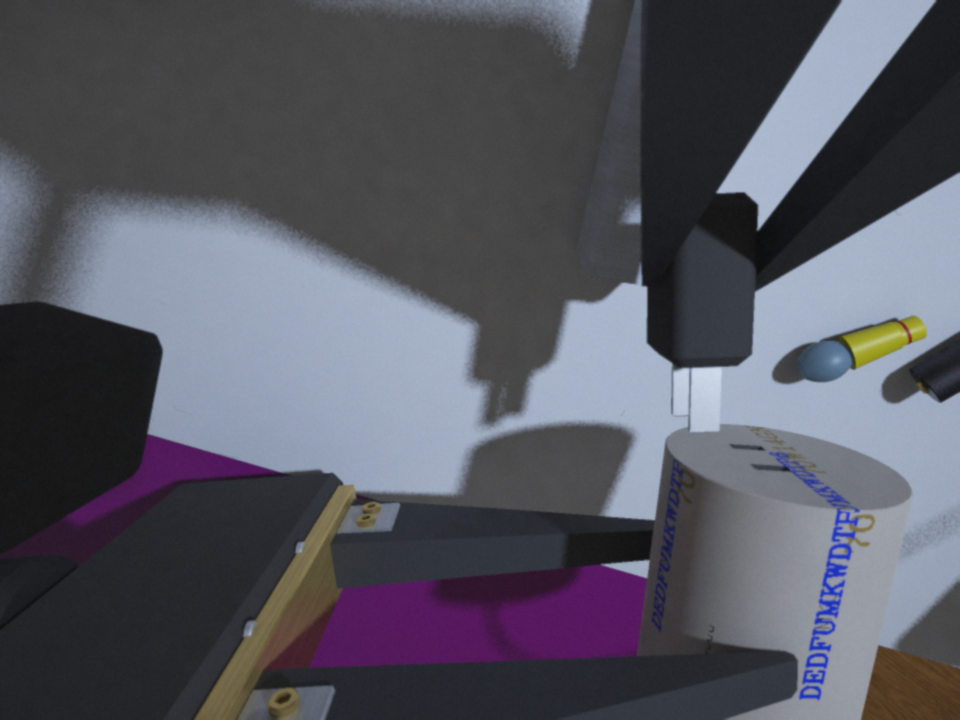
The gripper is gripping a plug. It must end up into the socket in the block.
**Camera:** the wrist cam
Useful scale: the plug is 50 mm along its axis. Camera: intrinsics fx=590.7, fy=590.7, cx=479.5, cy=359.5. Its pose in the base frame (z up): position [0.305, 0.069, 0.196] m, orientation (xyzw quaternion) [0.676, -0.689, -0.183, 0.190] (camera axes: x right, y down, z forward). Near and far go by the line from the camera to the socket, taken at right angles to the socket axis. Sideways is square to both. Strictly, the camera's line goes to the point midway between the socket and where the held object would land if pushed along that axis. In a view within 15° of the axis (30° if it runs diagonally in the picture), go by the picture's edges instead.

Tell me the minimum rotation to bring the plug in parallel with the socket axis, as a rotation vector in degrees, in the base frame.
[-2, -2, -6]
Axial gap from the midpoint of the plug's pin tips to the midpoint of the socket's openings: 7 mm
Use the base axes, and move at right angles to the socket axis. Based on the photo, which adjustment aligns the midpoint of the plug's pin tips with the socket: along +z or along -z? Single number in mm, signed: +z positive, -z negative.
0
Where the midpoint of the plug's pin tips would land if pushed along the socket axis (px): [689, 453]
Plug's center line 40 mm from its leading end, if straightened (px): [719, 246]
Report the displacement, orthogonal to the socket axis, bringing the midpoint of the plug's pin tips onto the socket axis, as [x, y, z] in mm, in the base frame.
[-1.1, -16.0, 0.4]
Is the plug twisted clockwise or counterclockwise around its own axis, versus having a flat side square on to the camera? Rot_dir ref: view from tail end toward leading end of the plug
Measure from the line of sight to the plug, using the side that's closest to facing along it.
Counterclockwise
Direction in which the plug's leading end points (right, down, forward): [0.05, 0.98, 0.19]
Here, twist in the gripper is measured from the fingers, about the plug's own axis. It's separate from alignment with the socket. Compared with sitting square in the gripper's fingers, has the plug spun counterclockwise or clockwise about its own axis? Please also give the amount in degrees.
0°
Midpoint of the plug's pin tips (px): [693, 423]
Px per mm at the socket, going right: 4.8
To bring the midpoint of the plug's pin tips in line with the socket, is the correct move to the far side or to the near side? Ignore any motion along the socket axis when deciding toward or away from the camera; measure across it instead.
Far side
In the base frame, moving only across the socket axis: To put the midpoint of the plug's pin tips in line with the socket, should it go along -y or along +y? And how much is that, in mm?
-y, 16 mm
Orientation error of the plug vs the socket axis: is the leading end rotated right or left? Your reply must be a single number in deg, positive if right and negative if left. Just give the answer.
6
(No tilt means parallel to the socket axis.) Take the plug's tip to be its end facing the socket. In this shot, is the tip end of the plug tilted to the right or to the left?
It's tilted to the right.
